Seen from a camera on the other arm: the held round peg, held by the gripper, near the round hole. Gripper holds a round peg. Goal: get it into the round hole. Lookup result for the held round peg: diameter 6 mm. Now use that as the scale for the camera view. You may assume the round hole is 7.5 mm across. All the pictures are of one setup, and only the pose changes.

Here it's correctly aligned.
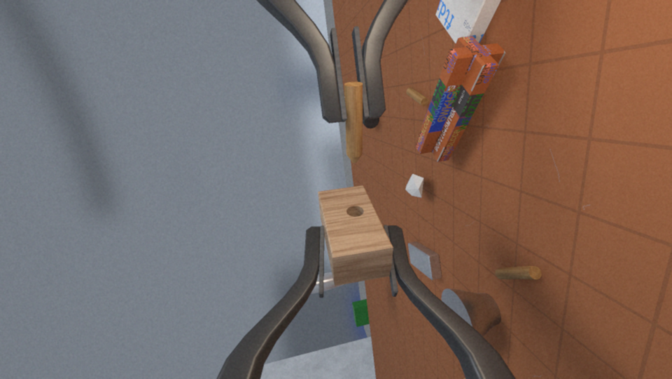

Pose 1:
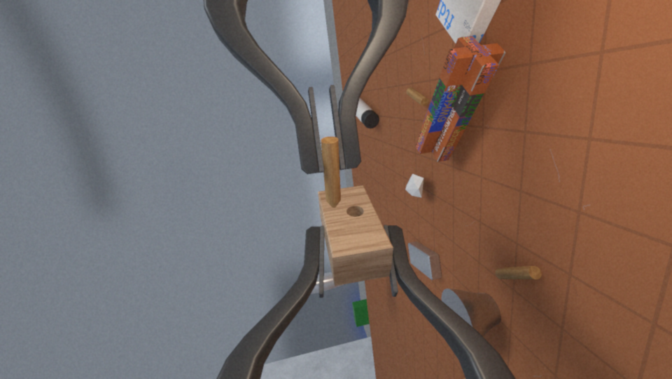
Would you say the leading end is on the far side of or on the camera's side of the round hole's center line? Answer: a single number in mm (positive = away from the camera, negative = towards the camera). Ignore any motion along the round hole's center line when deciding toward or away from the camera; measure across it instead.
-5.4
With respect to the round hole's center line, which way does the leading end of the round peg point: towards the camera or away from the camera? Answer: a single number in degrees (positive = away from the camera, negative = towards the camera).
0
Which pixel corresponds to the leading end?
[333, 206]
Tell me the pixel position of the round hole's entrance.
[355, 211]
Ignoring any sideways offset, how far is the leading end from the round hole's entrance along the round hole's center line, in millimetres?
6.9 mm

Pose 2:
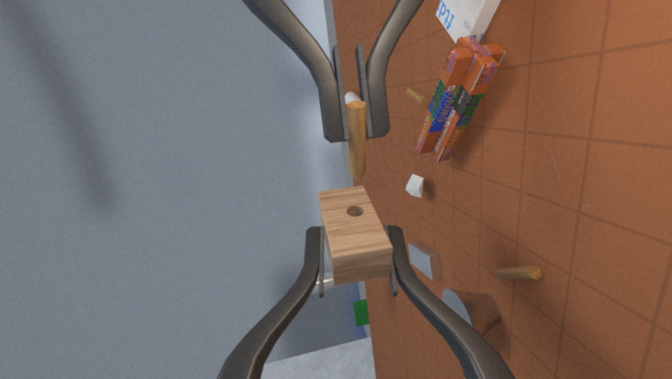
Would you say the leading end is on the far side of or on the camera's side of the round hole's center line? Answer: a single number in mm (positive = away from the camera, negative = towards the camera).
-5.8
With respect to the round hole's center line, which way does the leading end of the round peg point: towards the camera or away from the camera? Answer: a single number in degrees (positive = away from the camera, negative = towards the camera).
4
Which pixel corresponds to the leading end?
[357, 179]
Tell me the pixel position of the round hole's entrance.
[355, 211]
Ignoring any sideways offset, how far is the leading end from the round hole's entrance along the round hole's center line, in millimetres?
19.6 mm

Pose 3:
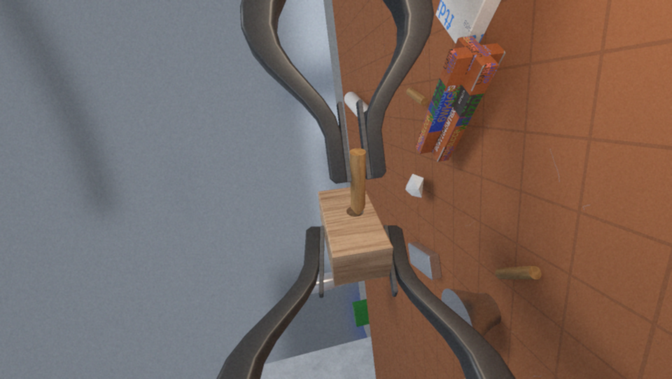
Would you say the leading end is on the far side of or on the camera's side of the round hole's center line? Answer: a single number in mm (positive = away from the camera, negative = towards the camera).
-1.7
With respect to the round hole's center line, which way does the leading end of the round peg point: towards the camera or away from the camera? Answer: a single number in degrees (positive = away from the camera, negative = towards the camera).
0
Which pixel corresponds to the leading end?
[358, 213]
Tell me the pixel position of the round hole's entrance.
[355, 211]
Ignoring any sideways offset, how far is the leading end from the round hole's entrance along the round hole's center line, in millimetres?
0.2 mm

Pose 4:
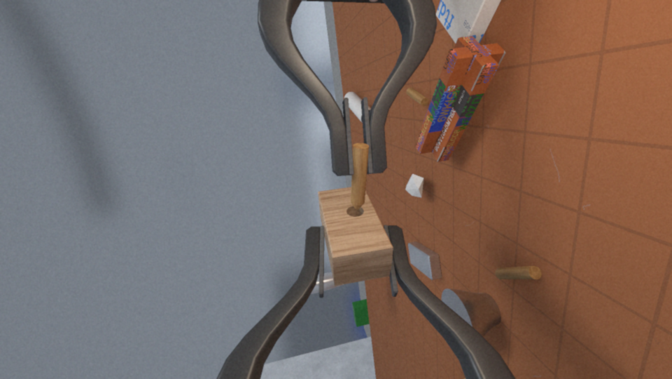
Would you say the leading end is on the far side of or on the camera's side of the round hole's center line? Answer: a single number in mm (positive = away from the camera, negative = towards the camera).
1.5
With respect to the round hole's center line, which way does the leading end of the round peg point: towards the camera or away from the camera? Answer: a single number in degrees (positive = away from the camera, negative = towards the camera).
-4
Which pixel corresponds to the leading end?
[357, 208]
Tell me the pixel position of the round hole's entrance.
[355, 211]
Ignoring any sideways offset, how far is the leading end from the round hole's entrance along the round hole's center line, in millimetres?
0.2 mm

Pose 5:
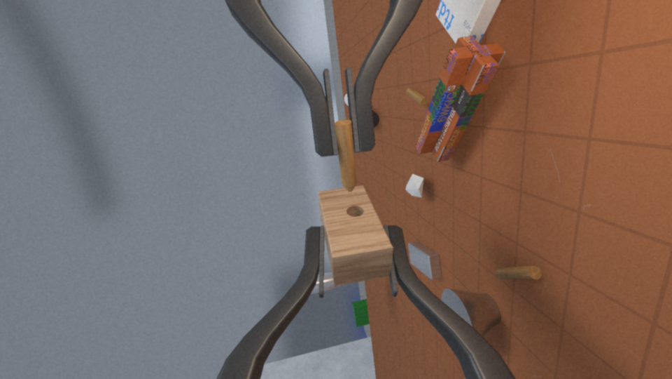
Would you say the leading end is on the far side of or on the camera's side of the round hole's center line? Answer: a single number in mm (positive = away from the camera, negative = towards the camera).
-0.4
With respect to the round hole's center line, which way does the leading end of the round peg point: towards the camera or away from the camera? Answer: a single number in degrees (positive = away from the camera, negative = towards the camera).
-2
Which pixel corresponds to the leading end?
[350, 190]
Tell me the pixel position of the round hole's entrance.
[355, 211]
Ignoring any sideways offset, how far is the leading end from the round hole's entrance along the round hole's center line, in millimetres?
10.7 mm

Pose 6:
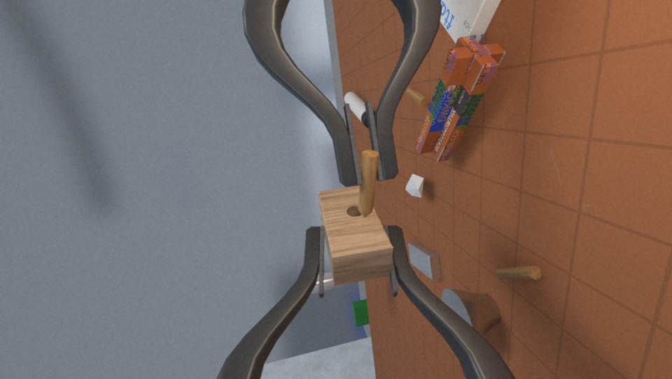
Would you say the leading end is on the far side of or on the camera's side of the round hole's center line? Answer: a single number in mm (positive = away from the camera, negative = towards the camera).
-3.6
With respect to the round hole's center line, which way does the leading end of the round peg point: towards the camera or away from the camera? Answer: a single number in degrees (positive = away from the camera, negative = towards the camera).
-1
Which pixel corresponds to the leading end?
[364, 216]
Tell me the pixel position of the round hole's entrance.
[355, 211]
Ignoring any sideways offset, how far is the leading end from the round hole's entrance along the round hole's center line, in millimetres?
0.2 mm
